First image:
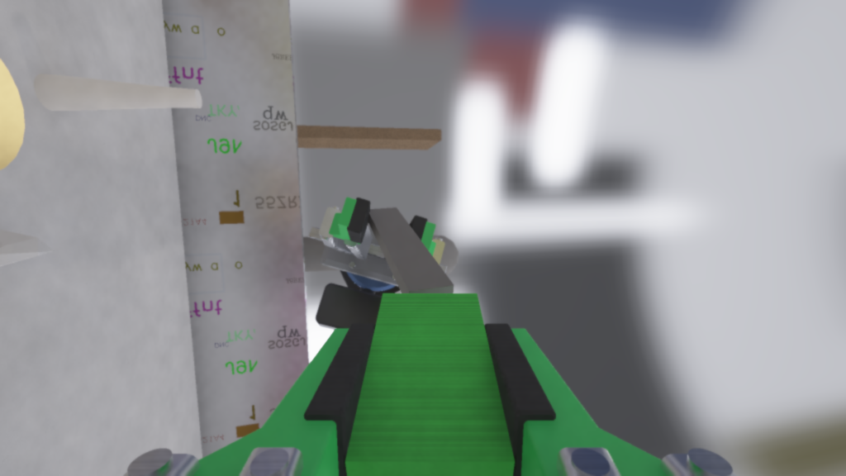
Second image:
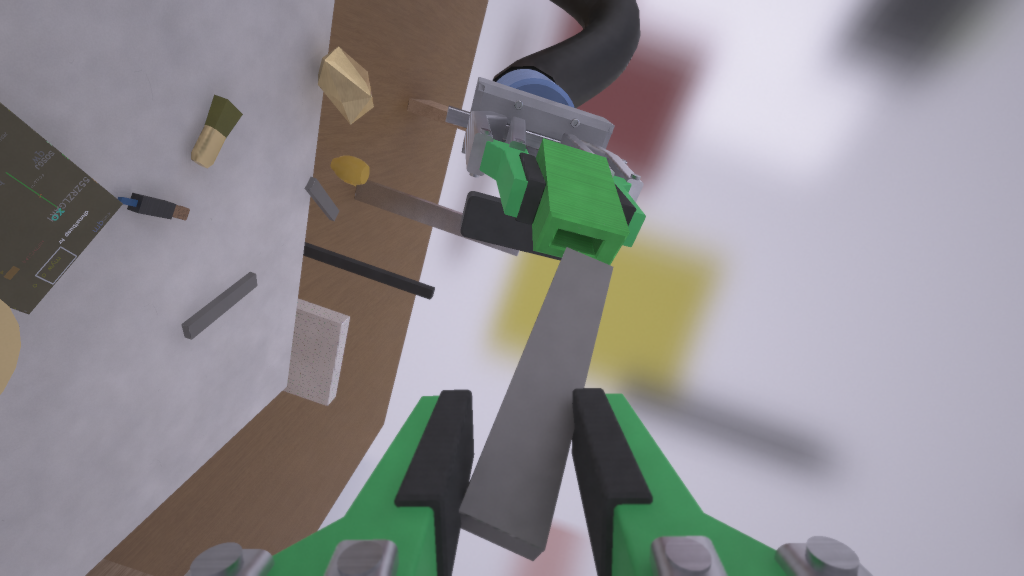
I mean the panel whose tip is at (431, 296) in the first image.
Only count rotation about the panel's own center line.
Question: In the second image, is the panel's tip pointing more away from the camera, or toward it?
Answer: Away
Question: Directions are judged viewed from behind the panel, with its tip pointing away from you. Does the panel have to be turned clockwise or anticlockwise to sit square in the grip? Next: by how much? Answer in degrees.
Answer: Anticlockwise, 17°
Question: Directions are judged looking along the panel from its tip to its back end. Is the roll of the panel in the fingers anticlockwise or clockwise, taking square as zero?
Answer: Anticlockwise
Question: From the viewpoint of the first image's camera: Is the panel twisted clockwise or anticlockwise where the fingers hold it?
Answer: Anticlockwise
